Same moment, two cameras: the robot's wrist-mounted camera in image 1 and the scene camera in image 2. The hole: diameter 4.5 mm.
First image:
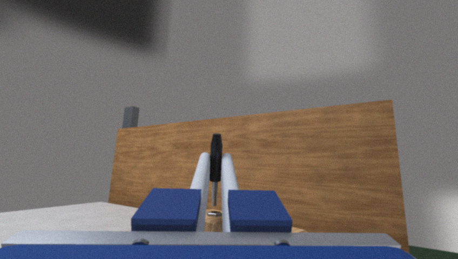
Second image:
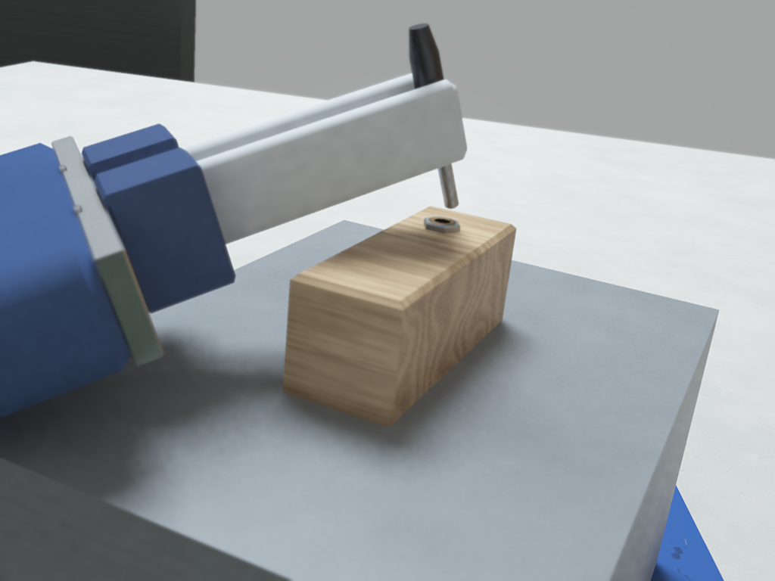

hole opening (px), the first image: (214, 212)
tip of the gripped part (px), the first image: (214, 205)
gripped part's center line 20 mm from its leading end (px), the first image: (215, 177)
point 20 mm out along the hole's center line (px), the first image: (215, 181)
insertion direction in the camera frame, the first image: [-0.03, 0.98, -0.19]
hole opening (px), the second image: (442, 221)
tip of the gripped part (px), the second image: (452, 206)
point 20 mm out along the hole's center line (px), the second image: (451, 148)
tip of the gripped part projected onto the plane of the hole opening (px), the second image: (450, 220)
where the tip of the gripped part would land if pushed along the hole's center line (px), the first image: (213, 211)
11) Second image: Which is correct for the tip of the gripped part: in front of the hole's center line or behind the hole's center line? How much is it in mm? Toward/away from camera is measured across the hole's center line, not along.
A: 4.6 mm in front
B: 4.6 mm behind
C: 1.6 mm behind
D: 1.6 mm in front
C
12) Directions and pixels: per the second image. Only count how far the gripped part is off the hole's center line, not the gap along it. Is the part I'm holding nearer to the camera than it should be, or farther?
It's farther than it should be.
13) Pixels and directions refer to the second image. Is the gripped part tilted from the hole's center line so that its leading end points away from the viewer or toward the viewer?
away
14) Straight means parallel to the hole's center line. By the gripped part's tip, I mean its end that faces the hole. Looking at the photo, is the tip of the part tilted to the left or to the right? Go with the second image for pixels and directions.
To the right.
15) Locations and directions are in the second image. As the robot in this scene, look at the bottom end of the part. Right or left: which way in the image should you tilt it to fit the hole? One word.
left
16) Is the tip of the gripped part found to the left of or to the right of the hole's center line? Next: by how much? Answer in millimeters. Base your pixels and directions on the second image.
2.1 mm right
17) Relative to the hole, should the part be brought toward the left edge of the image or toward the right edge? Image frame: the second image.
It should be brought toward the left edge.
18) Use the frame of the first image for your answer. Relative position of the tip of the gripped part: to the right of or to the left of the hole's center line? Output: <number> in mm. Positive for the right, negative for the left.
-0.3
